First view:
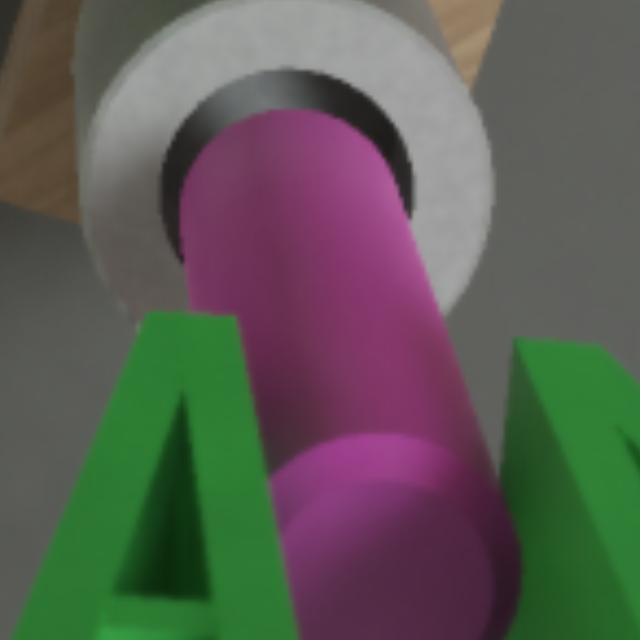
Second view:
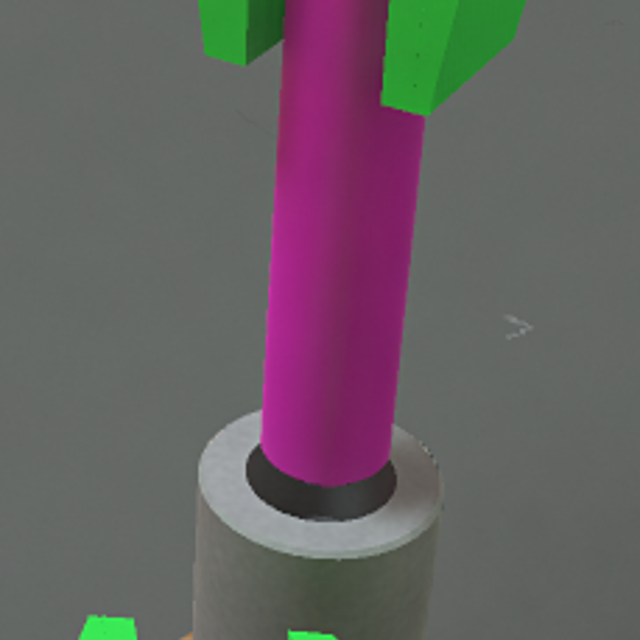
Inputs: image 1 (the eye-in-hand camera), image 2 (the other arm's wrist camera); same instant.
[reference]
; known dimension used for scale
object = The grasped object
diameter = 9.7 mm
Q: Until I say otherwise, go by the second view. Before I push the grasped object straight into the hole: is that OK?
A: Yes. It's lined up and straight, so guide it straight in.
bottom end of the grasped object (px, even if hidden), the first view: (287, 208)
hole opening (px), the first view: (286, 193)
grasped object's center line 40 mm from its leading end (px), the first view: (376, 573)
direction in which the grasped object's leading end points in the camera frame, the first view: [0.00, -0.13, 0.99]
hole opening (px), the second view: (320, 473)
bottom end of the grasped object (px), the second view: (324, 455)
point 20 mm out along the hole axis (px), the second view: (339, 248)
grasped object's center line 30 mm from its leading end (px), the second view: (353, 98)
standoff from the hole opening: 1.6 mm
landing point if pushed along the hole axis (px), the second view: (322, 472)
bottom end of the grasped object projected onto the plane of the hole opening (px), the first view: (284, 197)
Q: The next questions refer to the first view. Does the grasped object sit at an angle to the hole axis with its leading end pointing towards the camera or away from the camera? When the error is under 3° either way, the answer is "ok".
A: ok
